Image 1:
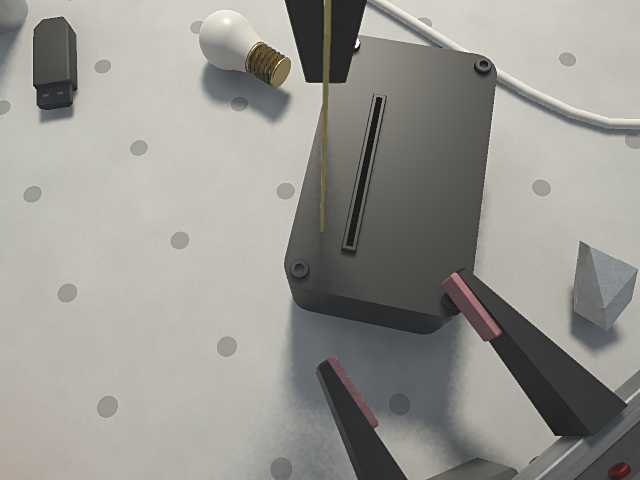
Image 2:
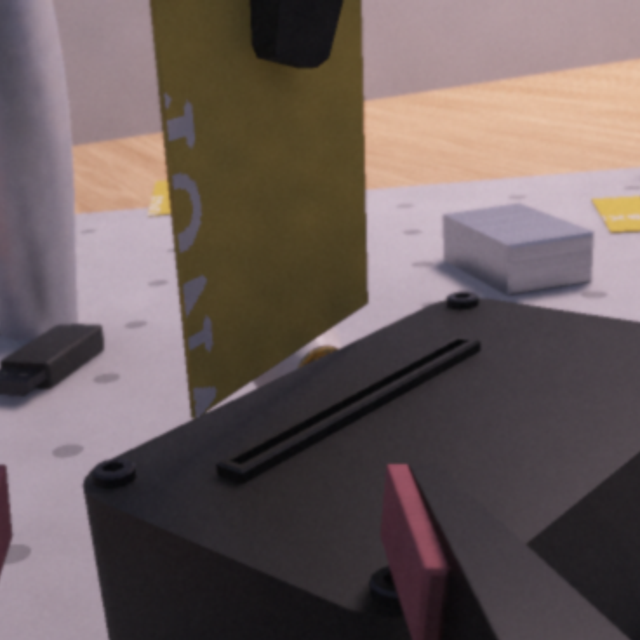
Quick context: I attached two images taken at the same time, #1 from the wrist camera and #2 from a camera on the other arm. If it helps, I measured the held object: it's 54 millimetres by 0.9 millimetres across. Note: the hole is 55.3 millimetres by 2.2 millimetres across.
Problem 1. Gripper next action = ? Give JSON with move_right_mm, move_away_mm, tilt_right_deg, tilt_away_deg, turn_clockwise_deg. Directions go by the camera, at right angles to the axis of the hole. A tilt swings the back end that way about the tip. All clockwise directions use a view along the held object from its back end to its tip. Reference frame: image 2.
{"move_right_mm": 10.6, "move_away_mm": -9.6, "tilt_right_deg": -1, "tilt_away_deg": 0, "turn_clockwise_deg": 11}
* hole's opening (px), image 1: [365, 167]
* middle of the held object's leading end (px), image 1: [322, 153]
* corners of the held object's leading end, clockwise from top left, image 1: [322, 86], [325, 86], [323, 227], [320, 227]
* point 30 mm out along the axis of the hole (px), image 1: [373, 117]
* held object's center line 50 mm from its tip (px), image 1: [325, 48]
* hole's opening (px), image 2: [362, 394]
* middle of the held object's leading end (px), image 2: [290, 354]
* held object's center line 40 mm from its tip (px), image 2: [275, 93]
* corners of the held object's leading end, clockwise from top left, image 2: [196, 415], [360, 306], [365, 306], [201, 416]
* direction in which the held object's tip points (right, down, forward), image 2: [0.09, 0.91, 0.40]
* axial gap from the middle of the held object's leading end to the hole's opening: 3.6 mm
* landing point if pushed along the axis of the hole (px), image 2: [291, 375]
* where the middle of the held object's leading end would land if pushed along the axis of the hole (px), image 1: [323, 159]
